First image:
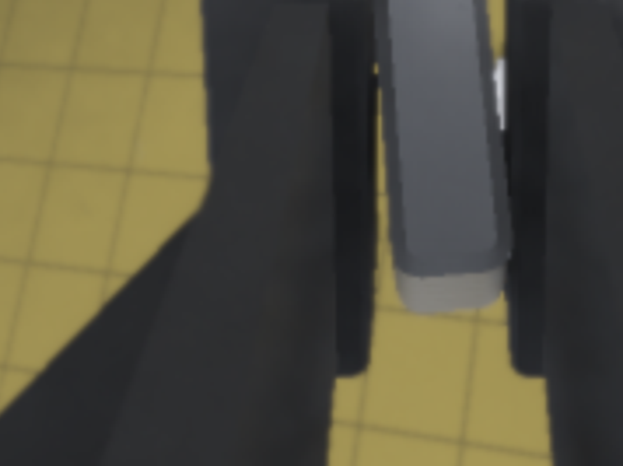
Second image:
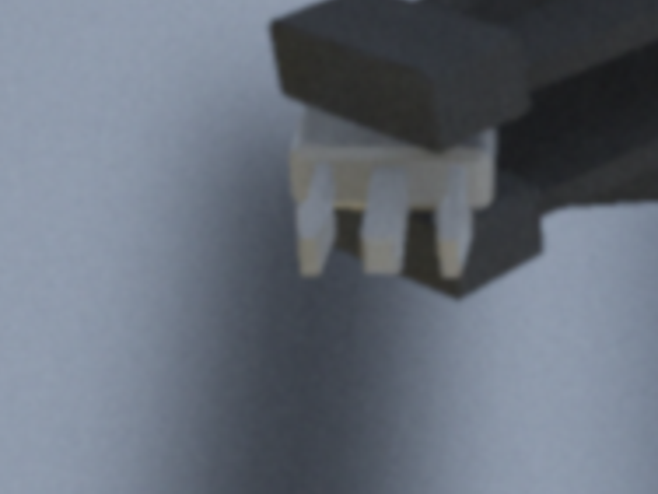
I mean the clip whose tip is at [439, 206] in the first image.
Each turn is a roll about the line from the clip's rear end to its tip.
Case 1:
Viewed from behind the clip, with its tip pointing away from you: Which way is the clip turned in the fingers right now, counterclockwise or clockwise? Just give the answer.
Counterclockwise
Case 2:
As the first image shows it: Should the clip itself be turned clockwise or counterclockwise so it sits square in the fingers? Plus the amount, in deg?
Clockwise, 5°
